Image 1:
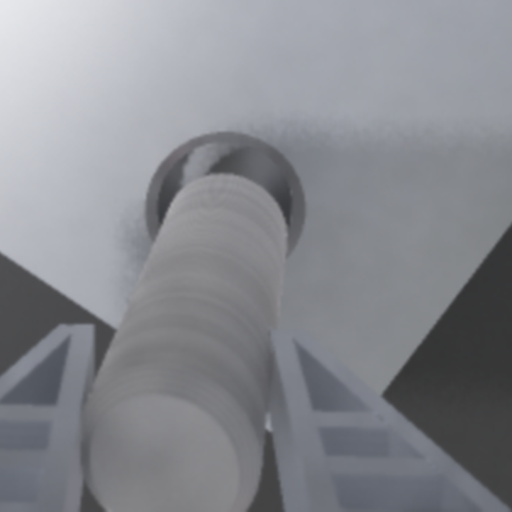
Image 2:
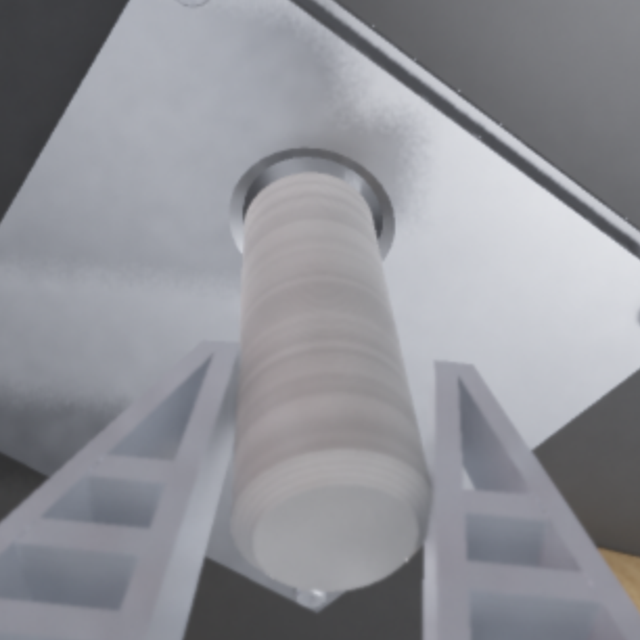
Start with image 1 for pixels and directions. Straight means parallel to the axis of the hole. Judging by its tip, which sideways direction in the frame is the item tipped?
Right
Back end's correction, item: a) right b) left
a
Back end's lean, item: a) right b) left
b
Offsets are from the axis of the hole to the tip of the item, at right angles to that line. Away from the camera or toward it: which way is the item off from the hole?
away
